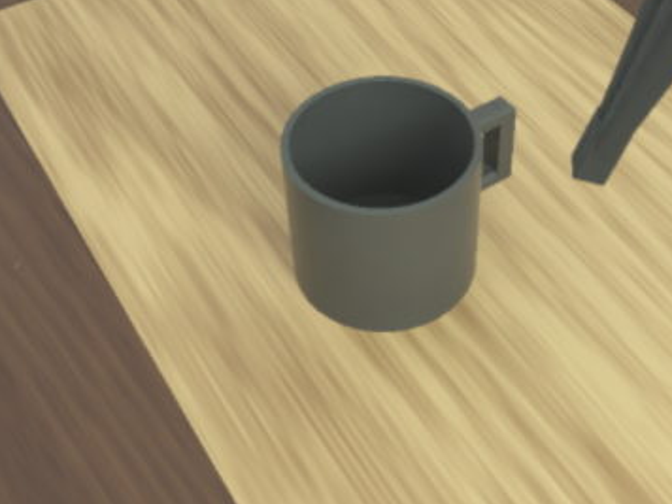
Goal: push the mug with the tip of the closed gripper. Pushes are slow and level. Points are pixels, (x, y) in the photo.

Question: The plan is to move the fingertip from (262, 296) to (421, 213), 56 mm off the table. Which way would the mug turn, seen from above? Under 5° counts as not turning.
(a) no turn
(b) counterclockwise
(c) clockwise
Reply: b
